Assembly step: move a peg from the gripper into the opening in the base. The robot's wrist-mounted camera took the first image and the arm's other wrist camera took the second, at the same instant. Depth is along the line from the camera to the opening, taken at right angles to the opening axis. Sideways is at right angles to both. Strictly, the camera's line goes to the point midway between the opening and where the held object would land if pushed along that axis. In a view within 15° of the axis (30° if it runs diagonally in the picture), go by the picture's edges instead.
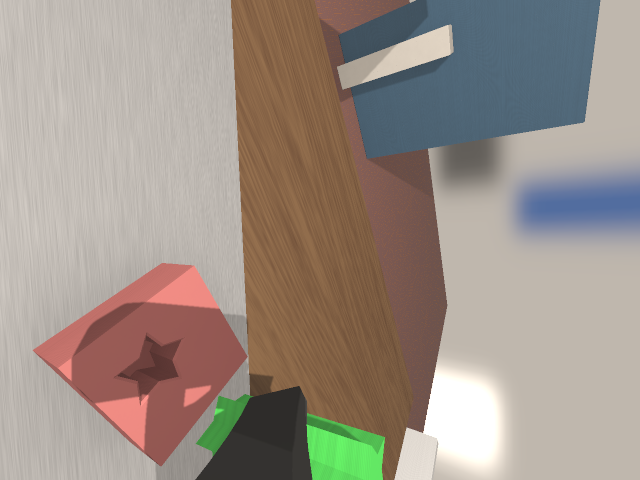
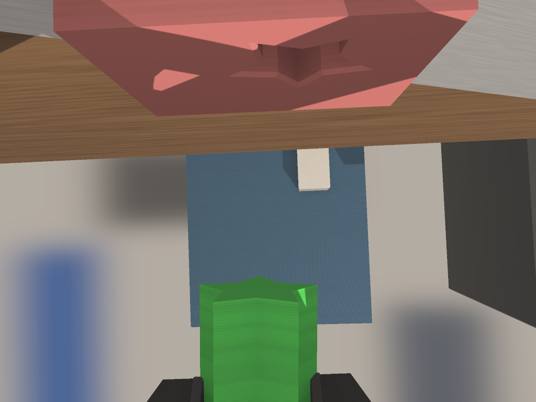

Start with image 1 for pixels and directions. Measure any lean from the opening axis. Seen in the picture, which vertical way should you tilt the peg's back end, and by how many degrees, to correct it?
Down, 4°
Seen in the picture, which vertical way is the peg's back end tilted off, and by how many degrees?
Up, 4°
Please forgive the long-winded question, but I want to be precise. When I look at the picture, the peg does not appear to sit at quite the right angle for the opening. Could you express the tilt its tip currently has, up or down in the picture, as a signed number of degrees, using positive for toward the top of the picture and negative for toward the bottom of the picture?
-4°
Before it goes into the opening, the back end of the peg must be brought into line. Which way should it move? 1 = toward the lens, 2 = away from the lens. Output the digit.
1
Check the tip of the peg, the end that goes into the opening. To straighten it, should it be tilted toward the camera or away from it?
Away from it
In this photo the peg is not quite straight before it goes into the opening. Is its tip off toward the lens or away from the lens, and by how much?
Toward the lens, 4°
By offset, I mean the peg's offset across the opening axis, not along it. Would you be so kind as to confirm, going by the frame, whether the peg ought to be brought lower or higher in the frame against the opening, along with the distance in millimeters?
Higher, 8 mm
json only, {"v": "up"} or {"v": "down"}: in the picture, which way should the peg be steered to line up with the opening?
{"v": "up"}
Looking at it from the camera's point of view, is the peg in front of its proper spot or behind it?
behind
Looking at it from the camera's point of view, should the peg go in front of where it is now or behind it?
front
